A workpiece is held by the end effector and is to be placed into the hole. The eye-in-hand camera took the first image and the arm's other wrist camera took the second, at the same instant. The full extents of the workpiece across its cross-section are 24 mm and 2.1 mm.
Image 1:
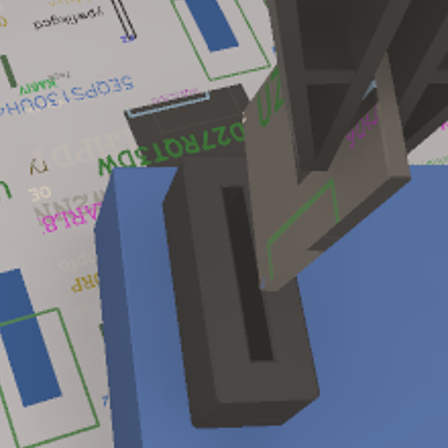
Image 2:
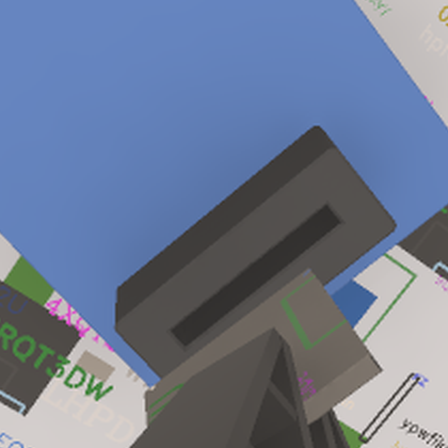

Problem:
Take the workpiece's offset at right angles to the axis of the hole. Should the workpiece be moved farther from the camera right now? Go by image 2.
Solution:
No

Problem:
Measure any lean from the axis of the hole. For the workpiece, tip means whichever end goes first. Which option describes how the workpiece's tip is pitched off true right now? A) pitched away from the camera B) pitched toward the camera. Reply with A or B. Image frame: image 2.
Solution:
A

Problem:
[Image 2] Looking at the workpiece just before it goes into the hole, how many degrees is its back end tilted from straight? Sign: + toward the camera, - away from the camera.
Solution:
+4°

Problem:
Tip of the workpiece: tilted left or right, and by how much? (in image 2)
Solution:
Left by 2°

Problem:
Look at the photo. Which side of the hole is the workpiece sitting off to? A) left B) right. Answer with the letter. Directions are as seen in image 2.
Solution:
A

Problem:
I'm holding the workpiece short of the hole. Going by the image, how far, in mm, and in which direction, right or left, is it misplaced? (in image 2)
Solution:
4.5 mm, left

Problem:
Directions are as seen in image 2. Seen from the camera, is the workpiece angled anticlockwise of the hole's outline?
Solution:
No

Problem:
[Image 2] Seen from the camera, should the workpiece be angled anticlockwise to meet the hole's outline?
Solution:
Yes

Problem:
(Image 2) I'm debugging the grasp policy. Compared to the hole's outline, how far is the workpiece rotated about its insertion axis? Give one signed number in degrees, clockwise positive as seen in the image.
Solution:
3°
